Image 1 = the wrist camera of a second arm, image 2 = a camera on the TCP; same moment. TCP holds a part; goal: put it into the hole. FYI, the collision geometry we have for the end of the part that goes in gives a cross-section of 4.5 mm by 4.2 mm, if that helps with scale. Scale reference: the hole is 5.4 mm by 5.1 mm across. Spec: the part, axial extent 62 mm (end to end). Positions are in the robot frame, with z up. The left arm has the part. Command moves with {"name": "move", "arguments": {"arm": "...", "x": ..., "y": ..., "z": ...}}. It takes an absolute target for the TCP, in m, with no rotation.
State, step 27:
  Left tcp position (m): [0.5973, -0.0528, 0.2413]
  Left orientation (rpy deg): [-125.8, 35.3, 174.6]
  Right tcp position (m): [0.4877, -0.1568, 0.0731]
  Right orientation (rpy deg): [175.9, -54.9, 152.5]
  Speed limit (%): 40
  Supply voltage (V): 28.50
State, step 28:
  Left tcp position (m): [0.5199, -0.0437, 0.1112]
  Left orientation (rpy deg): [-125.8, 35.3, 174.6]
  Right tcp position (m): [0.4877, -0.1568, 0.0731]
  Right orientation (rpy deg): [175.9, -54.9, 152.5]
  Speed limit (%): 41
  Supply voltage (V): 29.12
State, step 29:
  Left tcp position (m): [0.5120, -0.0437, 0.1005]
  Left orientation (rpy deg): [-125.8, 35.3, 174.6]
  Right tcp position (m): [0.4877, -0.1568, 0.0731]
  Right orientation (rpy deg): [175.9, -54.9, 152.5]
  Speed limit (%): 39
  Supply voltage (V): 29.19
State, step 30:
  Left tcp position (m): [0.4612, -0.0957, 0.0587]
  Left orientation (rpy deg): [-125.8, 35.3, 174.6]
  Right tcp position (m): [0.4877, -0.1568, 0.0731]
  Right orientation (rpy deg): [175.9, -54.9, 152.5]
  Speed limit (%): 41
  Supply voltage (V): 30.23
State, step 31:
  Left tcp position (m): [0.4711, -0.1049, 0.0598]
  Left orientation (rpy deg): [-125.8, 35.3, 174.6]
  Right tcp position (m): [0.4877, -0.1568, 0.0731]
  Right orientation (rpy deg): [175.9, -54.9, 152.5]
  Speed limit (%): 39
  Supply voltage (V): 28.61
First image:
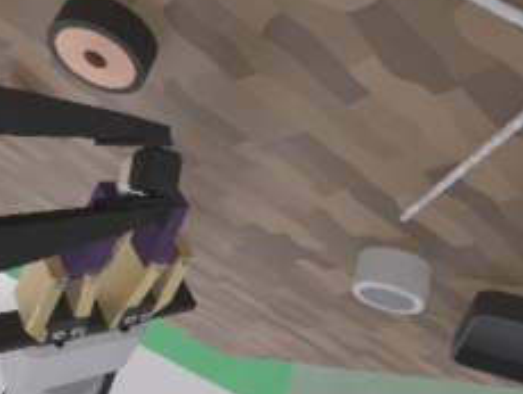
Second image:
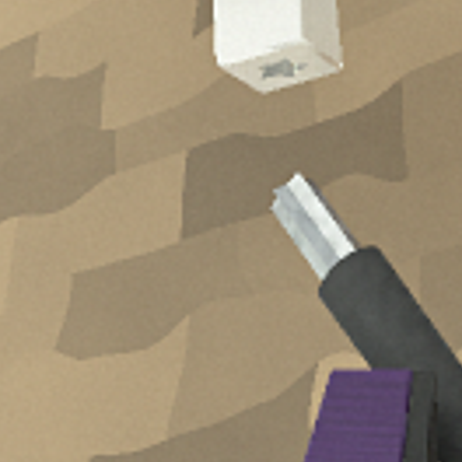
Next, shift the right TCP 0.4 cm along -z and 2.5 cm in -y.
{"name": "move", "arguments": {"arm": "right", "x": 0.4877, "y": -0.1818, "z": 0.0691}}
